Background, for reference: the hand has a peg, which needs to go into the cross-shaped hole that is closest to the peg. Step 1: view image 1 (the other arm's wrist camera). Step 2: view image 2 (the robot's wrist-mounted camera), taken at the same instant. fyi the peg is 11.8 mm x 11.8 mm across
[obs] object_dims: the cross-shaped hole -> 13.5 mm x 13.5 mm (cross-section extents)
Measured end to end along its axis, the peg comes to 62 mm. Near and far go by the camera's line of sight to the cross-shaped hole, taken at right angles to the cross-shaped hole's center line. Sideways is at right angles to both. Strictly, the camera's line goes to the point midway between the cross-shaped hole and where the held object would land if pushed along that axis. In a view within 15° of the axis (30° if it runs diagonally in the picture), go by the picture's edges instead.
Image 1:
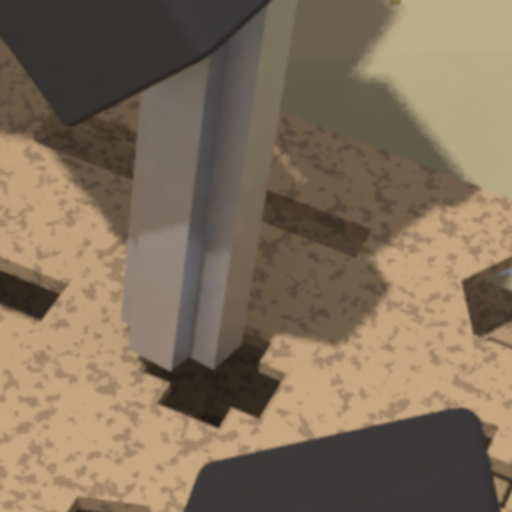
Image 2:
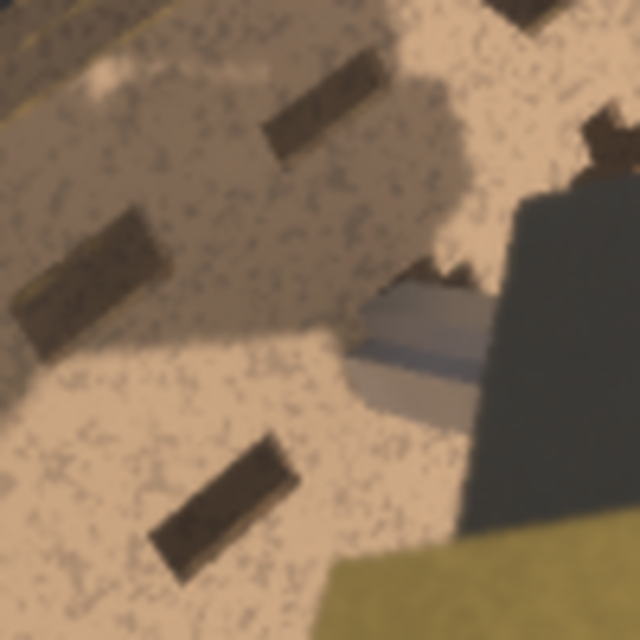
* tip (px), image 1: (180, 337)
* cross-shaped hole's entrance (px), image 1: (215, 369)
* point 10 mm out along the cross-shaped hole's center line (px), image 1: (221, 303)
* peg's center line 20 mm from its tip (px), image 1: (200, 180)
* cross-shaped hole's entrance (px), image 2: (435, 328)
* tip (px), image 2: (399, 350)
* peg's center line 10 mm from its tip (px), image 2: (459, 362)
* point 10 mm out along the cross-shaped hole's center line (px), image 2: (503, 351)
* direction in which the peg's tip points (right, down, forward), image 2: [-0.61, 0.02, 0.79]
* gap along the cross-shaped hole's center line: 0.9 mm
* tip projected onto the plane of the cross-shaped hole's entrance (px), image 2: (393, 347)
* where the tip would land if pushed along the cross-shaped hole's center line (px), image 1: (180, 343)
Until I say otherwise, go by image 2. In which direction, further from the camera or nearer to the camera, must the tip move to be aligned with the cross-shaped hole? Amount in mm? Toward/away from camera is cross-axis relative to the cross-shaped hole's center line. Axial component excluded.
4.1 mm further
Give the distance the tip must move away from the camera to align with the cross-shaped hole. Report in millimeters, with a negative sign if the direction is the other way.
4.1
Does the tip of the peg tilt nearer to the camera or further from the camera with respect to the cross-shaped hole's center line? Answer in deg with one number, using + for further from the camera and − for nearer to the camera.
7
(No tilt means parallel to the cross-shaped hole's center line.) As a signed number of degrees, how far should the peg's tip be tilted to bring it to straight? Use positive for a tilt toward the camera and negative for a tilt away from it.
+7°
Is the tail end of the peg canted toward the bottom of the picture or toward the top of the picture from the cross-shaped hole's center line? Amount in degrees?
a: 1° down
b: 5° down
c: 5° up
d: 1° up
c
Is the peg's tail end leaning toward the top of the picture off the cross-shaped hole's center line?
yes
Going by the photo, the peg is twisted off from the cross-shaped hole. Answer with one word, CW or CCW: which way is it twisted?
CW
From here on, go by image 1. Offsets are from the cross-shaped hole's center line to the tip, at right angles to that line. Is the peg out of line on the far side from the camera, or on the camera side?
On the far side from the camera, 3.2 mm.
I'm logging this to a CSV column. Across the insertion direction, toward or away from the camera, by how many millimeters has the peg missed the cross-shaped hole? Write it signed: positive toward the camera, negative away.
-3.2
